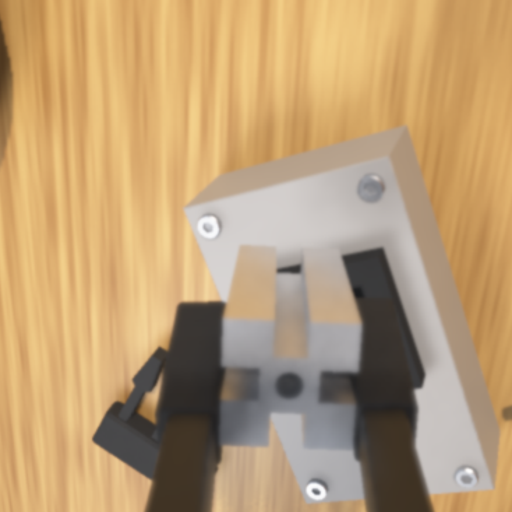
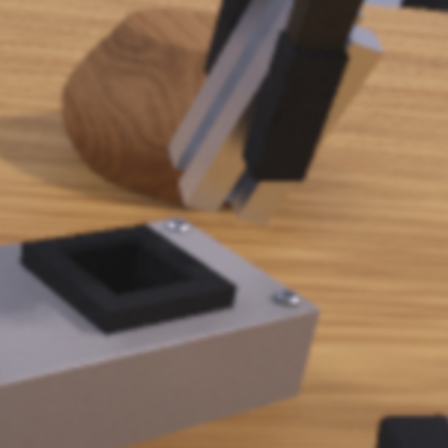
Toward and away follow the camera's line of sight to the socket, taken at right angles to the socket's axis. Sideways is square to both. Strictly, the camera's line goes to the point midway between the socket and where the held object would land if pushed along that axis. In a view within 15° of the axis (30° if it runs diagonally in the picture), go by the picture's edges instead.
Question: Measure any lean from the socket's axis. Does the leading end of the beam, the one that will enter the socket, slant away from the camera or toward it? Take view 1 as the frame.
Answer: away

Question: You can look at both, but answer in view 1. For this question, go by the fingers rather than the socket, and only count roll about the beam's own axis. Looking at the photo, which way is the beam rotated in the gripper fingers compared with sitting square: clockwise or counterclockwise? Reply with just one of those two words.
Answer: clockwise

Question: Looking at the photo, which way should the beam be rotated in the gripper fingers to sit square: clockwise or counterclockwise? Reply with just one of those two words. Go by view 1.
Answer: counterclockwise

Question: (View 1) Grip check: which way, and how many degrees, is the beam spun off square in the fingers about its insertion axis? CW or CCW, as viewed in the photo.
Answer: CW 3.7°

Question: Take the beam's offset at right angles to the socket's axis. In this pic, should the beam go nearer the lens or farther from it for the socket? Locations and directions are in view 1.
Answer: Farther

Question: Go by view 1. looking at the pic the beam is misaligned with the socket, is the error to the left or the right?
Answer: to the left

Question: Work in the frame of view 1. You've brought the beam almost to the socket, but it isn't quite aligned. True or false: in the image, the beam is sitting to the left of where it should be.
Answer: True

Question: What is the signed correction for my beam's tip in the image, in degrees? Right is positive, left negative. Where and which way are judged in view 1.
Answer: 10.6°

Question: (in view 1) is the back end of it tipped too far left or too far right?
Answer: right

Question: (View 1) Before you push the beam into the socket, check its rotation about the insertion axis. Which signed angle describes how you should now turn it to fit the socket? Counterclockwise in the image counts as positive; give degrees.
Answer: +21.5°
